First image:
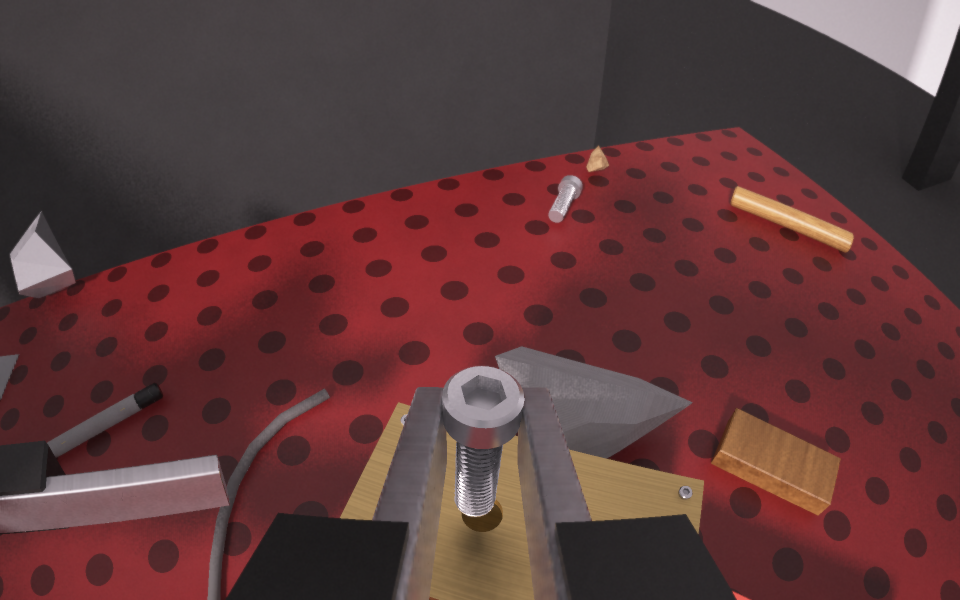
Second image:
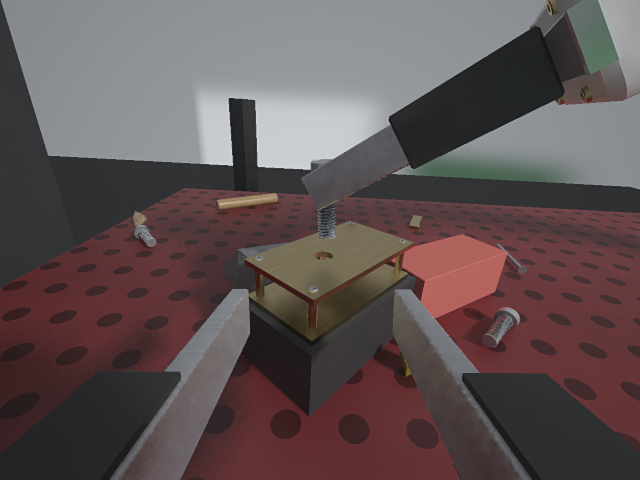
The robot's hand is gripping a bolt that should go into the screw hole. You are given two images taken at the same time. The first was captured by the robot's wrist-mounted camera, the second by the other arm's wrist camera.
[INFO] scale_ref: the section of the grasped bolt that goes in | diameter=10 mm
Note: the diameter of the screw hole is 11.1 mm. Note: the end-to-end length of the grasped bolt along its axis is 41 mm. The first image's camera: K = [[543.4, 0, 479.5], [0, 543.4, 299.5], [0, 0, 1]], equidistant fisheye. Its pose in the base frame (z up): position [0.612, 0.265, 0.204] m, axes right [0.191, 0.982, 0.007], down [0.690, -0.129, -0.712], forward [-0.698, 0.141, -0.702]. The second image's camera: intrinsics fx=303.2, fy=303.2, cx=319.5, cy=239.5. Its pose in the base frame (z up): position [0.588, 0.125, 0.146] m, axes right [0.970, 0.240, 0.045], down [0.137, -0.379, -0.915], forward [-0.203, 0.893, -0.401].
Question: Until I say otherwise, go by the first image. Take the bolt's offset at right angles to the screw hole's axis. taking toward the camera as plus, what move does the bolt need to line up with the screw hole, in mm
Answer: -2.2 mm

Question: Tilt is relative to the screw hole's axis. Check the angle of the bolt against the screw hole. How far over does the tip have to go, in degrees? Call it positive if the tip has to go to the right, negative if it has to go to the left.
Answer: +2°

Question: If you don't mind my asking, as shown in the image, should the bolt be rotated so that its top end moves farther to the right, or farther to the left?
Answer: Its top end should move 2° farther to the left.

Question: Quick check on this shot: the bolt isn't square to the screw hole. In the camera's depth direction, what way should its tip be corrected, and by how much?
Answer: Away from the camera, 5°

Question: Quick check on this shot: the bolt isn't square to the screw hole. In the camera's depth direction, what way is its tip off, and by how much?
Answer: Toward the camera, 5°
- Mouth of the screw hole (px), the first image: (482, 513)
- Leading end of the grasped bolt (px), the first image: (474, 500)
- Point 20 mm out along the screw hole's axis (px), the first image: (483, 480)
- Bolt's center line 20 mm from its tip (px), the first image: (478, 454)
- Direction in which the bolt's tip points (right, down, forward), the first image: [-0.05, 0.77, 0.63]
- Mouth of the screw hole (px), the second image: (323, 255)
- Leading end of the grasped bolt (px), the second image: (326, 236)
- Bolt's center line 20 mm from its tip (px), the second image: (326, 200)
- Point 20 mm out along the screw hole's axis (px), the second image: (325, 223)
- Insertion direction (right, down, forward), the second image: [-0.05, 0.92, 0.40]
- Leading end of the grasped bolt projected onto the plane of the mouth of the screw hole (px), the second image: (325, 258)
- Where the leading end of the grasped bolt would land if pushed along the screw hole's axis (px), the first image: (474, 520)

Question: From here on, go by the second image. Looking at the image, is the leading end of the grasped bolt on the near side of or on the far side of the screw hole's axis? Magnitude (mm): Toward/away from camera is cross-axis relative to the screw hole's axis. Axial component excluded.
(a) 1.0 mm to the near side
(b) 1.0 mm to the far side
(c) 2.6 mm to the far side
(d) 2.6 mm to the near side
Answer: d

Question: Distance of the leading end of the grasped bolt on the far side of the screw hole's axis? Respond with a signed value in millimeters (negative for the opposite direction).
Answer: -2.6
